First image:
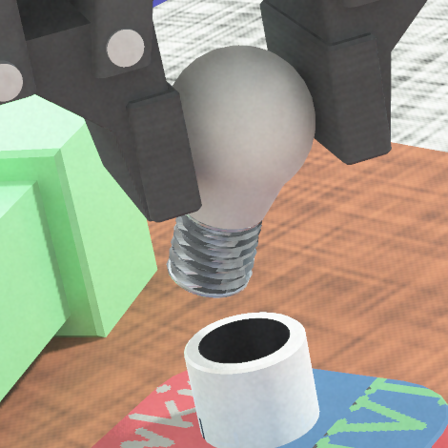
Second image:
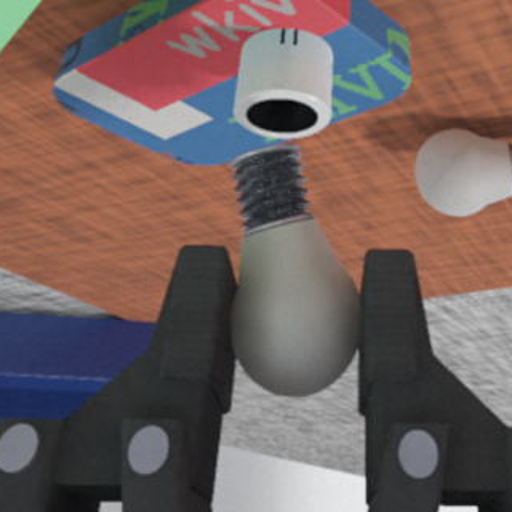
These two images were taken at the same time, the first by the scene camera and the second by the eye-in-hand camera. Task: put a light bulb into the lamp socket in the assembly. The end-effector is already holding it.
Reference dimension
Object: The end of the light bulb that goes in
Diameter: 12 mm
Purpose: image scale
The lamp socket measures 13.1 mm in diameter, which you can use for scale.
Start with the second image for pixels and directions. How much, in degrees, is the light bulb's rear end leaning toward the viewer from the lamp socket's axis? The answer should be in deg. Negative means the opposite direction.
-15
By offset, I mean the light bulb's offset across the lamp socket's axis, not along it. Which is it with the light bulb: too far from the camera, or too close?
Too close to the camera, 4.5 mm.
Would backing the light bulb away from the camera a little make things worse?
No
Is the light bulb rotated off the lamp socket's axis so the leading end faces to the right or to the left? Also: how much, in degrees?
17 deg left
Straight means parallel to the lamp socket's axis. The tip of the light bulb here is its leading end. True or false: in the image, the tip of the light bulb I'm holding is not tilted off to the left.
False
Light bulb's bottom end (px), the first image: (208, 274)
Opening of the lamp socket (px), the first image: (244, 340)
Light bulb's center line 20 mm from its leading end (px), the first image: (232, 153)
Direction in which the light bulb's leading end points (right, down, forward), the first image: [-0.16, 0.77, 0.62]
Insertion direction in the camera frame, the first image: [0.19, 0.87, 0.46]
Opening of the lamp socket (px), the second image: (282, 116)
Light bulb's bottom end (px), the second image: (264, 153)
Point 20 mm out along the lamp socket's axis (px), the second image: (272, 230)
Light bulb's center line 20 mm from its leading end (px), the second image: (290, 284)
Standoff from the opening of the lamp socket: 9.2 mm
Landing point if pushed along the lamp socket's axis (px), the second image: (269, 103)
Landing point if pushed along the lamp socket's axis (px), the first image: (219, 331)
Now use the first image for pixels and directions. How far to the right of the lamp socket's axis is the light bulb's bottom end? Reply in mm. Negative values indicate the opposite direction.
-3.1
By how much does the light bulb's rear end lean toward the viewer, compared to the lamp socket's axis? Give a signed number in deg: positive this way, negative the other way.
+13
